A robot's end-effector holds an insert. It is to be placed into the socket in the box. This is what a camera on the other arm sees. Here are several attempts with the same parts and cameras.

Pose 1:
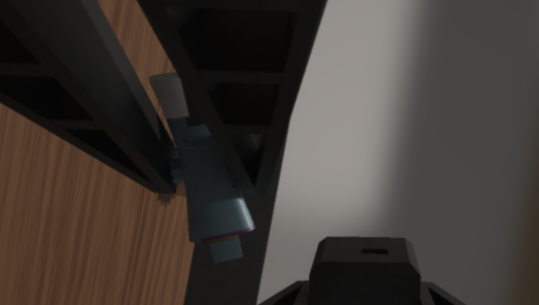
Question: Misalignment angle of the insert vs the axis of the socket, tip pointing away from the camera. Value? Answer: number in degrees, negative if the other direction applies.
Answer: 7
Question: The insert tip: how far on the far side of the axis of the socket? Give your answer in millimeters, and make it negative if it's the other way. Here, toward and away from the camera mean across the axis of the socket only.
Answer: -9.6
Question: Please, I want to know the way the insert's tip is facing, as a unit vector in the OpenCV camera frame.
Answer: [0.09, 0.92, 0.38]

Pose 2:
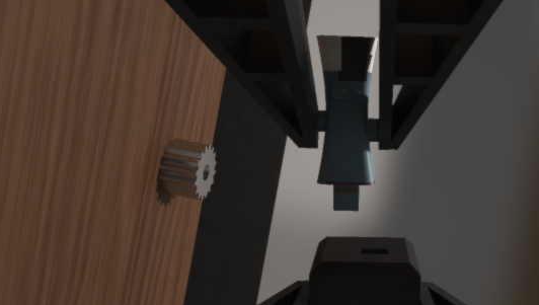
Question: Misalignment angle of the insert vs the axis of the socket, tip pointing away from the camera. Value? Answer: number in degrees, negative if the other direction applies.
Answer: 0
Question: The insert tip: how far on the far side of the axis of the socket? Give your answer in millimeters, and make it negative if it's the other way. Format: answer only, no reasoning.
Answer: -0.1
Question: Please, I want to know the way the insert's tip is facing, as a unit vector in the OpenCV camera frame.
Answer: [-0.03, 0.97, 0.24]

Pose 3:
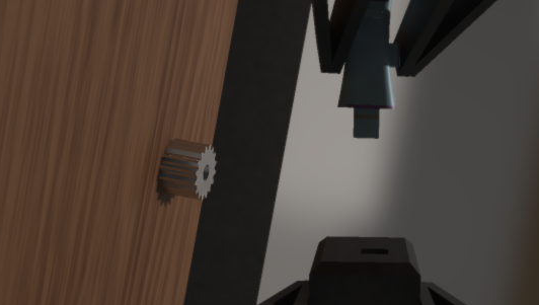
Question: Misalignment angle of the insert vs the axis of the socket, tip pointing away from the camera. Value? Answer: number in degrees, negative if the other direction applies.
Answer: -2
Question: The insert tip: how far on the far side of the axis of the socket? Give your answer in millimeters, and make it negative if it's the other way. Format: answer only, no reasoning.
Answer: 1.5
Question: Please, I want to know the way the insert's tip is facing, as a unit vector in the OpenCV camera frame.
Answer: [-0.03, 0.98, 0.20]

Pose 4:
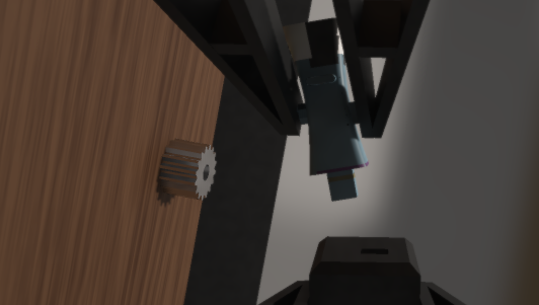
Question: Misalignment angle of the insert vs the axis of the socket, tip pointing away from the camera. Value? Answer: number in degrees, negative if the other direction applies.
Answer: -4
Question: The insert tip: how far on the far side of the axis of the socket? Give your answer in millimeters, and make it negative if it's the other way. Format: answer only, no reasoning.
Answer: -2.3
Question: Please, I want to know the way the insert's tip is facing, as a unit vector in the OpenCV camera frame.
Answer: [0.16, 0.97, 0.18]

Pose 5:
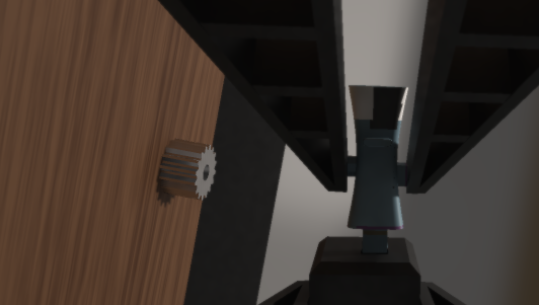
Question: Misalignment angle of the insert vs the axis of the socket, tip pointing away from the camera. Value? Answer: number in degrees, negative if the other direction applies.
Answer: 0
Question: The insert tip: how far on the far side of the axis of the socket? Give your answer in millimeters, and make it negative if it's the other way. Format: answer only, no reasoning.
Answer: 0.0
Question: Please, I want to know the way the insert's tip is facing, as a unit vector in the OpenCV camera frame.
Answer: [-0.03, 0.97, 0.24]

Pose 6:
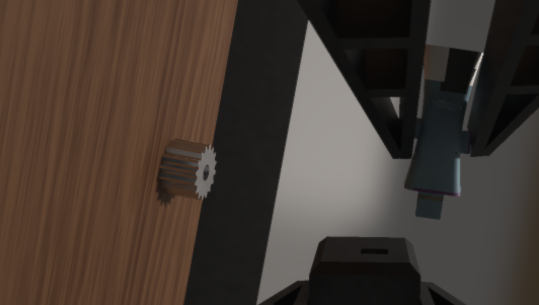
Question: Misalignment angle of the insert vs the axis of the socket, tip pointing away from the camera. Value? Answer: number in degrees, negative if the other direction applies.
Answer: 0
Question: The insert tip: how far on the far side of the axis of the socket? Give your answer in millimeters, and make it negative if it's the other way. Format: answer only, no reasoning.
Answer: 0.6
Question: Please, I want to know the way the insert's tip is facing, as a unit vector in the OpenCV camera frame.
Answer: [-0.14, 0.96, 0.24]

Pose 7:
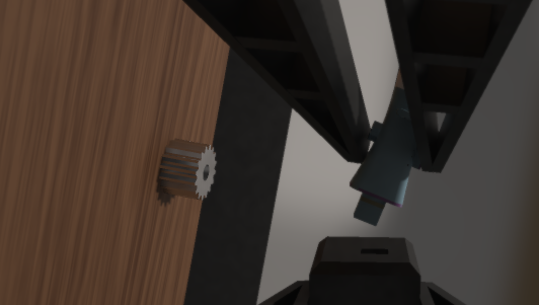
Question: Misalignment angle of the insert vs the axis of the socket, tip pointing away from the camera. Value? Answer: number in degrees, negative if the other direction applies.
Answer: -3
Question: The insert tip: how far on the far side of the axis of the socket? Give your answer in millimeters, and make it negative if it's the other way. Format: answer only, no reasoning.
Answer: 0.2
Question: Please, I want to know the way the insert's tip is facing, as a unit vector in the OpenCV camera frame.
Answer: [-0.39, 0.91, 0.16]

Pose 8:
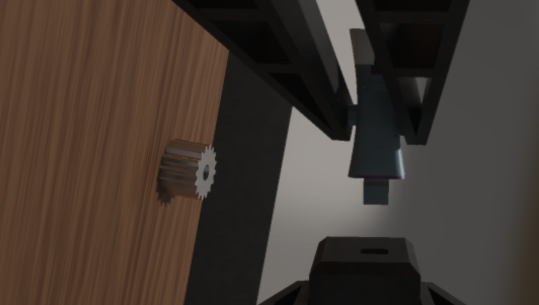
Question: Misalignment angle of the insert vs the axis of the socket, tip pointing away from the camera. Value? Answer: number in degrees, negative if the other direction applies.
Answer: 0
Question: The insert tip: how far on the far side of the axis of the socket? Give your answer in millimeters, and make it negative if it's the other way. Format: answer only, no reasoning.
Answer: -0.2
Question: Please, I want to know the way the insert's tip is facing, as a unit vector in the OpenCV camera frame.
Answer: [-0.03, 0.97, 0.24]
